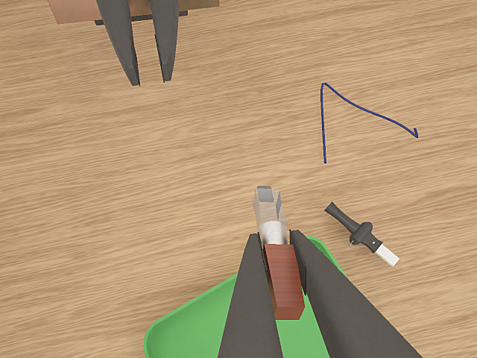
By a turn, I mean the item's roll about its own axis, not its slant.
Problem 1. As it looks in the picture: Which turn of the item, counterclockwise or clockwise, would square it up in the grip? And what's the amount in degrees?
counterclockwise, 10 deg
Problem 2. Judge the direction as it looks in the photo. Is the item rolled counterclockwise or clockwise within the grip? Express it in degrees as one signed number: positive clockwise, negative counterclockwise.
10
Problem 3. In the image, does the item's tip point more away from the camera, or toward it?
away
